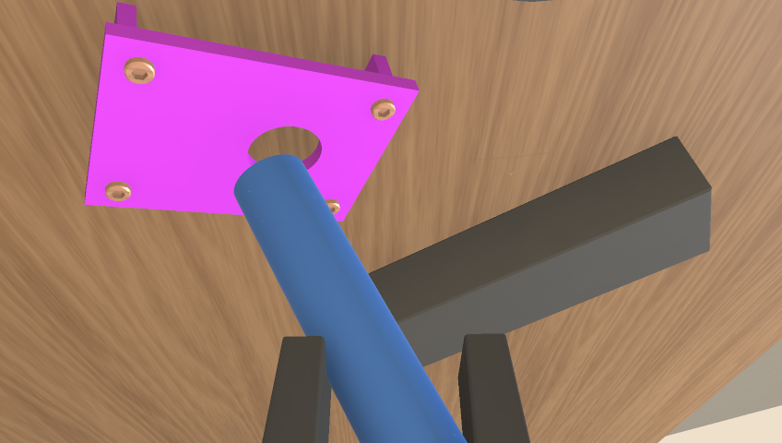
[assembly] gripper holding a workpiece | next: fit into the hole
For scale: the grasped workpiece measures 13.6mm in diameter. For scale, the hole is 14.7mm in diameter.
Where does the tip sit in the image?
[269, 180]
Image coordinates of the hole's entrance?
[285, 152]
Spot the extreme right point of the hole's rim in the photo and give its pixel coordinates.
[321, 146]
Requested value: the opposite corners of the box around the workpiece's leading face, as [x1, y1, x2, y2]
[234, 154, 304, 205]
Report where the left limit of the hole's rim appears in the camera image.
[247, 159]
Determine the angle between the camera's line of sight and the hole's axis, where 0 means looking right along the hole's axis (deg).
48°
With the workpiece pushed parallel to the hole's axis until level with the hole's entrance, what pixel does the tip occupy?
[261, 136]
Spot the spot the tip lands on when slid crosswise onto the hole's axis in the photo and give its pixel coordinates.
[294, 196]
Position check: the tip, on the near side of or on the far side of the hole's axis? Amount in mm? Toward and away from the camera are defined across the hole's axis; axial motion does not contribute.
near side, 6 mm
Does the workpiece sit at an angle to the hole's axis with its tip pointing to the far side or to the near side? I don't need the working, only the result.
near side
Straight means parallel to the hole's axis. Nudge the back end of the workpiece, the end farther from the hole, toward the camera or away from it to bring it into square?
Toward the camera
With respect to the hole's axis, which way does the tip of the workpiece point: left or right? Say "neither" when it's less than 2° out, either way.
left
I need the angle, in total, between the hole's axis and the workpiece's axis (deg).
16°
